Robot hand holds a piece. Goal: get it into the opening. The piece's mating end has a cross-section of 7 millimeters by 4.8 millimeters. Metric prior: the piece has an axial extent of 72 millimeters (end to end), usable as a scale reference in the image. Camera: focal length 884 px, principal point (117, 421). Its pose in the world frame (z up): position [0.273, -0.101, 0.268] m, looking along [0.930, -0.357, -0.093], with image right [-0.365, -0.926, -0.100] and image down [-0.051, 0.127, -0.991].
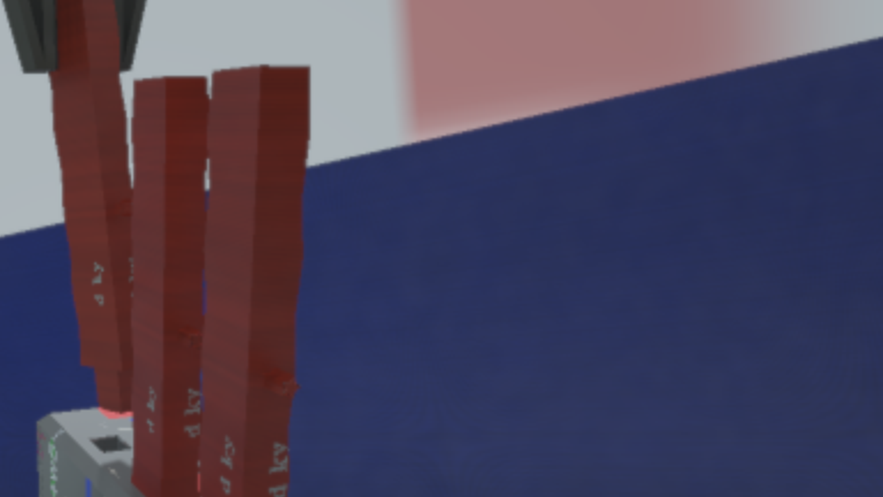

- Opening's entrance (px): (110, 443)
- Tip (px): (120, 409)
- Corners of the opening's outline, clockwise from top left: (90, 439), (116, 435), (131, 448), (104, 452)
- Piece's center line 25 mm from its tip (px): (105, 275)
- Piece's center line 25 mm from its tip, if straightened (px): (119, 276)
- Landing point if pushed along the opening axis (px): (120, 442)
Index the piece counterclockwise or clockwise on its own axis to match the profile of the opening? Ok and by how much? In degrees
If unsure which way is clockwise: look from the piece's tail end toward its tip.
Hard to tell from this view: somewhere between 34 degrees clockwise and 5 degrees clockwise. I'd look again from closer, or from another side.
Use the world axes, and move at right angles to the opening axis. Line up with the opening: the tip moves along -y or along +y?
+y
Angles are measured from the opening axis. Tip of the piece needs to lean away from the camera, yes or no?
Yes
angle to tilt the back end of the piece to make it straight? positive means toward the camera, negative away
+4°
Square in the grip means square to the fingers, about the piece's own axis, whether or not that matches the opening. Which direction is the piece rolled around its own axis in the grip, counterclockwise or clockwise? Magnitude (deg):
Can't tell exactly from this view: somewhere between 6 degrees clockwise and 23 degrees counterclockwise. I'd look again from closer, or from another side.
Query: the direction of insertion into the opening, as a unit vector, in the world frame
[0.25, 0.00, -0.97]
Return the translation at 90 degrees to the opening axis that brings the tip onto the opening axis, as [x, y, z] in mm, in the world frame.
[-0.1, 2.1, 0.0]
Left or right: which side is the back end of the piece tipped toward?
Left
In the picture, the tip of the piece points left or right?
right
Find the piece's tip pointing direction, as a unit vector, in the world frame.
[0.15, -0.07, -0.99]
